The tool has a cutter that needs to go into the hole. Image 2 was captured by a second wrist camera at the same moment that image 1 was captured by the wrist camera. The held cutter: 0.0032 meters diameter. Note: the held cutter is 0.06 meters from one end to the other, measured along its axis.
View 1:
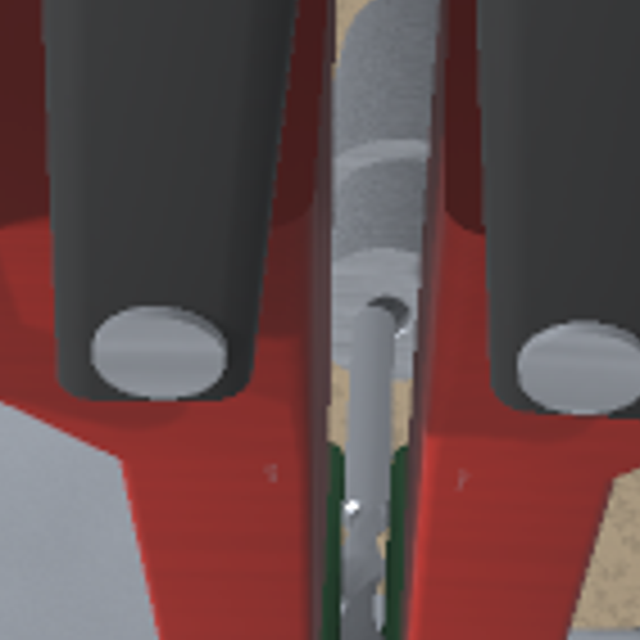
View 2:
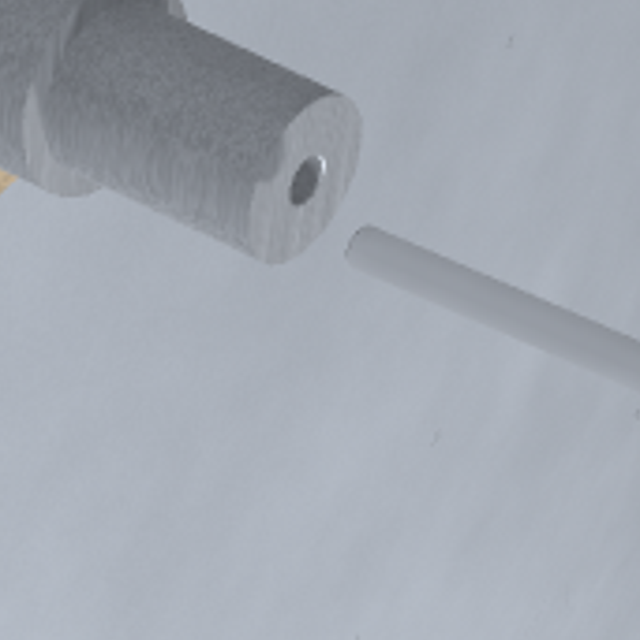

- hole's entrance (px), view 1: (387, 316)
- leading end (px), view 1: (373, 321)
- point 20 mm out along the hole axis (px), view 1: (366, 456)
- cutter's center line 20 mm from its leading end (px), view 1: (368, 463)
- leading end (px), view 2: (358, 245)
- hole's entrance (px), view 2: (307, 180)
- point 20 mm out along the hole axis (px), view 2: (559, 299)
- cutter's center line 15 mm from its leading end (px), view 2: (550, 328)
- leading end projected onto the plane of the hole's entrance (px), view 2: (275, 206)
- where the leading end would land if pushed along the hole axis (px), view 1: (380, 280)

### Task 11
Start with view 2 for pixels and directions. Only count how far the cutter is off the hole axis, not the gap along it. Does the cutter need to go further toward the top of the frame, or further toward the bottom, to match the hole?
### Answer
Further toward the top

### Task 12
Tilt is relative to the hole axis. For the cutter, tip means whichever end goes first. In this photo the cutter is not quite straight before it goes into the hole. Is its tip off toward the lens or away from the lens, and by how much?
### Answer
Away from the lens, 3°

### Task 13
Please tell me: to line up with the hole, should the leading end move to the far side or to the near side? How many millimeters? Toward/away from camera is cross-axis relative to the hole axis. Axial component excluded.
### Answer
2.5 mm to the far side

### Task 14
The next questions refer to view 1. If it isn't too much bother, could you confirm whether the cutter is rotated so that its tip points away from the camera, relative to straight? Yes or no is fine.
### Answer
Yes

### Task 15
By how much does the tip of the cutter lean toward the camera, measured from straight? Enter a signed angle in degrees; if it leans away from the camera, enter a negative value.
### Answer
-2°
